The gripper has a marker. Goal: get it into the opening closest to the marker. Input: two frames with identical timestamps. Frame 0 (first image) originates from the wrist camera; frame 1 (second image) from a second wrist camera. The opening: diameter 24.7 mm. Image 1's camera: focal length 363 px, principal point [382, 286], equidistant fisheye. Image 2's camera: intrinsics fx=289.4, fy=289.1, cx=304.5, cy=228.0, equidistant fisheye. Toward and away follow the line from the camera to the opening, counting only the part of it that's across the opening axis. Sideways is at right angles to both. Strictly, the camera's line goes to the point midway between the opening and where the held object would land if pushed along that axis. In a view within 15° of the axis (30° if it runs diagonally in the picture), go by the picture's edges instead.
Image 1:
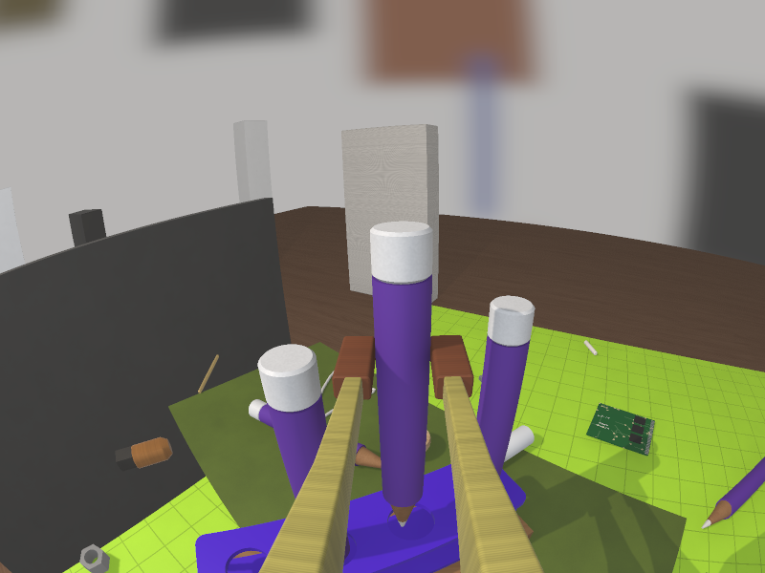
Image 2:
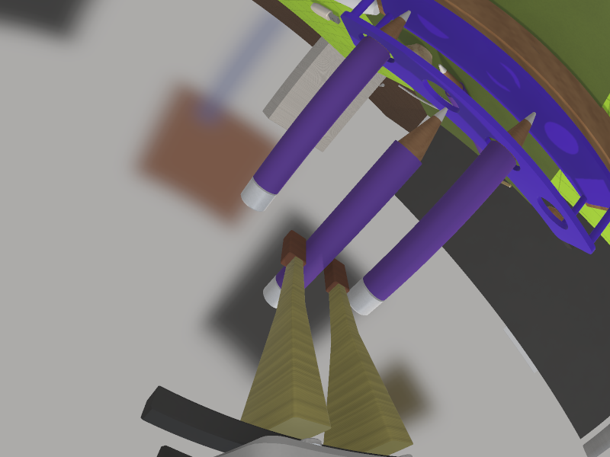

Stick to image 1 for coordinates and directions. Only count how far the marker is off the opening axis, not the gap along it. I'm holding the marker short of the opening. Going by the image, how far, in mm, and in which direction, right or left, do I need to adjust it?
4 mm, right
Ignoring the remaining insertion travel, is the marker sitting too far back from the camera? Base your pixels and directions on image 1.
No.
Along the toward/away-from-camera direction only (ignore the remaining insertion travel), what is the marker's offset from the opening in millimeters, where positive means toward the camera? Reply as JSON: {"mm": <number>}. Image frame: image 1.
{"mm": 5}
